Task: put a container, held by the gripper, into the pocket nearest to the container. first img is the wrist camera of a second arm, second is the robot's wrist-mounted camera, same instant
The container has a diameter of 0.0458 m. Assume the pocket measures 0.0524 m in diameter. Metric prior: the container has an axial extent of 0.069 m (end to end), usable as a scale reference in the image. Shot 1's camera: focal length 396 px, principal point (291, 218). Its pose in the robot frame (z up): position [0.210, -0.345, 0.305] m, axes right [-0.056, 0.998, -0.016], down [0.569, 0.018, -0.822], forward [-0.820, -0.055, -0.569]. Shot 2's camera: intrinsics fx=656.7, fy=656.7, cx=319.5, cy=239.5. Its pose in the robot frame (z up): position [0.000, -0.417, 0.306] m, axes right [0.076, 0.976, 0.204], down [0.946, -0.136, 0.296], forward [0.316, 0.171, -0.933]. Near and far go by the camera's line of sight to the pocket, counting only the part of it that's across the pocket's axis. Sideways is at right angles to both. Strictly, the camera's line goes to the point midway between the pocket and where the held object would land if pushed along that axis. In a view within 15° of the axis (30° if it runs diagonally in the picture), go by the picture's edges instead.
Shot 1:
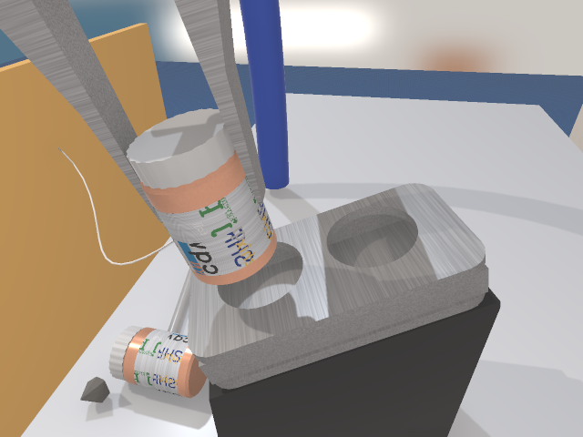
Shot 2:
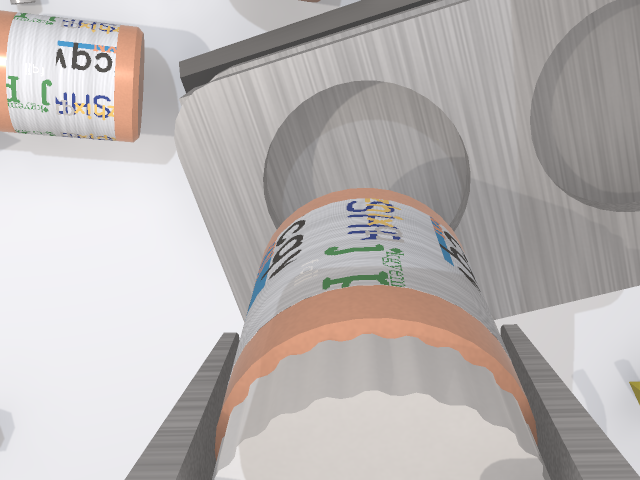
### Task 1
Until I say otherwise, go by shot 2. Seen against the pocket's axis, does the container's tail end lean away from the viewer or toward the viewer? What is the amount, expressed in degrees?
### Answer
away, 1°
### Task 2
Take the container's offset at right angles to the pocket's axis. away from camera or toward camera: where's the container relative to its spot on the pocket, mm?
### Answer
away from camera, 13.4 mm
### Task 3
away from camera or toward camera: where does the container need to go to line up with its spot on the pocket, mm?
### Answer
toward camera, 13.4 mm
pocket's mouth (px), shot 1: (259, 272)
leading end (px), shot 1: (235, 253)
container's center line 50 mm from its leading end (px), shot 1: (195, 172)
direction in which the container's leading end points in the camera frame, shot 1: [0.26, 0.76, 0.60]
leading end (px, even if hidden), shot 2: (363, 283)
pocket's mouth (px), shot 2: (365, 185)
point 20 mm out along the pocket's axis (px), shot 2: (367, 212)
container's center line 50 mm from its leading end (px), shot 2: (373, 434)
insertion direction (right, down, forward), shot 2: [0.05, -0.38, 0.92]
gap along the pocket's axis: 29.1 mm
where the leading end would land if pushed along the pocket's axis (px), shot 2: (362, 234)
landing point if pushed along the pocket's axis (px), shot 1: (254, 290)
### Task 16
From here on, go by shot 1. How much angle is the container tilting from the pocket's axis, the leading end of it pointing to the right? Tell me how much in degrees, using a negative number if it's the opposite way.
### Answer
-1
